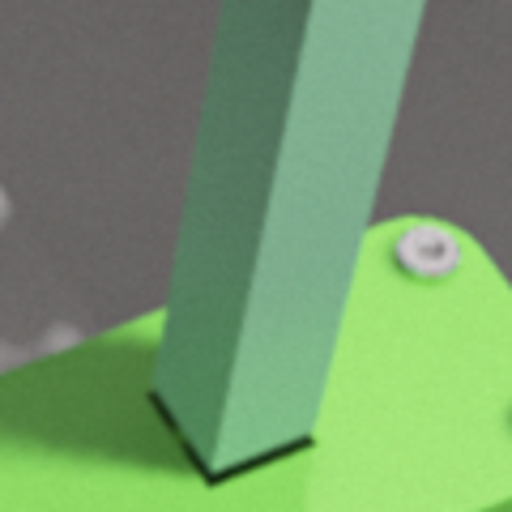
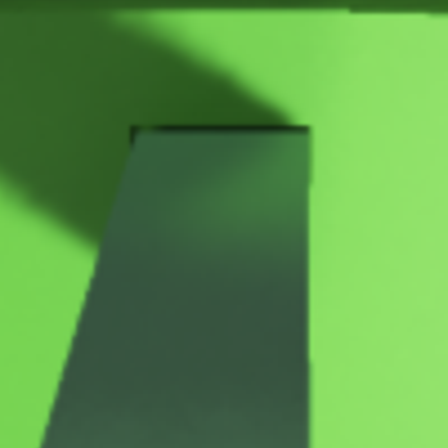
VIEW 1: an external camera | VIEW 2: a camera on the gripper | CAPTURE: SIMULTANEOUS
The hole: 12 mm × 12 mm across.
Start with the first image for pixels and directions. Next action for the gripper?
It's lined up and straight, so push it straight in.
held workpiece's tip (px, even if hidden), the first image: [232, 409]
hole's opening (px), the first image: [231, 419]
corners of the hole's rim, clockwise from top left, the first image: [144, 393], [253, 350], [319, 445], [208, 490]
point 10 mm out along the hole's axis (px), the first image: [244, 358]
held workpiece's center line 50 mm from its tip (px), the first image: [307, 67]
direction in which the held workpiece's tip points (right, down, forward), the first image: [0.00, 0.61, 0.79]
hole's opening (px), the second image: [219, 210]
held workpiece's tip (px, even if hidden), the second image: [221, 209]
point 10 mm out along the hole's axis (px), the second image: [213, 254]
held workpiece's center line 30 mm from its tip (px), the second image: [201, 367]
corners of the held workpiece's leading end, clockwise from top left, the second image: [145, 137], [299, 138], [296, 281], [146, 280]
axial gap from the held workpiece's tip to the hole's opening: 1.1 mm
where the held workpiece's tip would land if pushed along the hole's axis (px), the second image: [222, 205]
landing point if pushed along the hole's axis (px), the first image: [231, 415]
